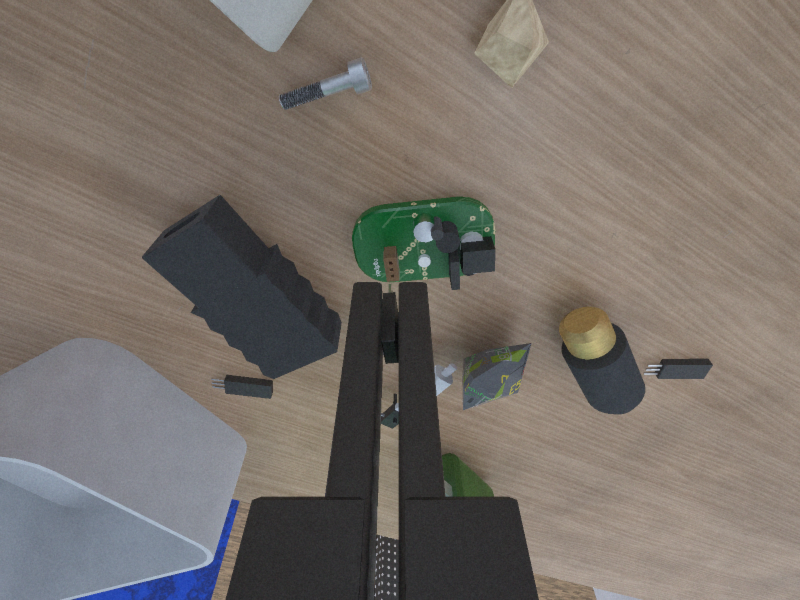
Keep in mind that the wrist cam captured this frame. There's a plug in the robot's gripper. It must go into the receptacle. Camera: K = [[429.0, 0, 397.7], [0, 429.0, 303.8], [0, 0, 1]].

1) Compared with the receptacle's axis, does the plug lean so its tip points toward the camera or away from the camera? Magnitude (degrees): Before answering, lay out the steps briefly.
If it were straight, the plug would be seen about 38° from end-on
It's seen about 38° from end-on
Its rear end leans 38 - 38 = 0°
=> 0°
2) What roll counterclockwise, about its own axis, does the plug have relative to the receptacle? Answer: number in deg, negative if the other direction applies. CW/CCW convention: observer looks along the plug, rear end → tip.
0
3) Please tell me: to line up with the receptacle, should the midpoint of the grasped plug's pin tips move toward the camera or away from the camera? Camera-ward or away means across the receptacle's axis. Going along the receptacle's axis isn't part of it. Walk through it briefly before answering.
Tip at (391, 291), receptacle at (391, 269)
Gap along the axis ≈ 9.3 mm
Pushed straight in, it lands at (391, 273)
Its miss has a component of 3.8 px away from the camera
Scale that way ≈ 2.58 px/mm
Offset = 3.8 / 2.58 = 1.5 mm
=> toward
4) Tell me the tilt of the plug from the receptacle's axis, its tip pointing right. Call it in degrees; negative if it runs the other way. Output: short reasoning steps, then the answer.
Tip at (391, 291)
20 mm back along its center line: (390, 337)
If it were straight, that would be at (390, 337)
The difference has a component of 0.1 px right
At about 3.75 px/mm, that's 0.1 / 3.75 = 0.0 mm
Its rear end leans asin(0.0 / 20) = 0° that way
=> 0
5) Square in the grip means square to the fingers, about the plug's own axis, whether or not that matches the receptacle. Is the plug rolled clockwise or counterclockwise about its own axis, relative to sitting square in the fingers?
counterclockwise
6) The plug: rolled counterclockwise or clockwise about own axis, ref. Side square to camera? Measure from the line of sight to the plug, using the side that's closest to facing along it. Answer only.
counterclockwise
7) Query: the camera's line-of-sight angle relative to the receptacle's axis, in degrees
35°
